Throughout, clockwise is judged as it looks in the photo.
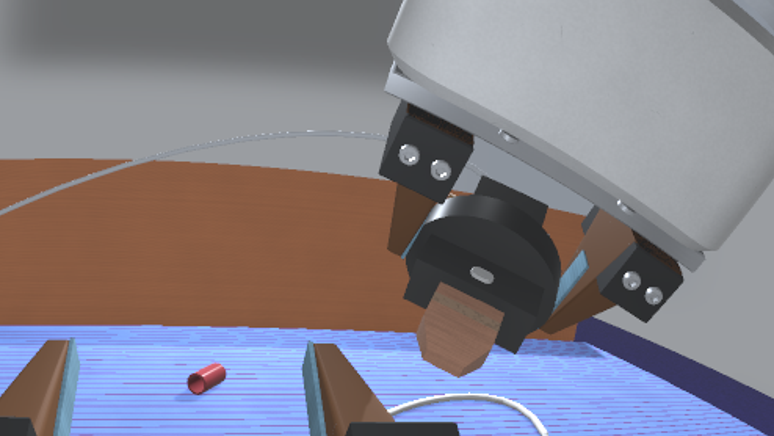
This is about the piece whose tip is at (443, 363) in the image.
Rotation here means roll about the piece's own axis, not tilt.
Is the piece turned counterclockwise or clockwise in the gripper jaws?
Counterclockwise
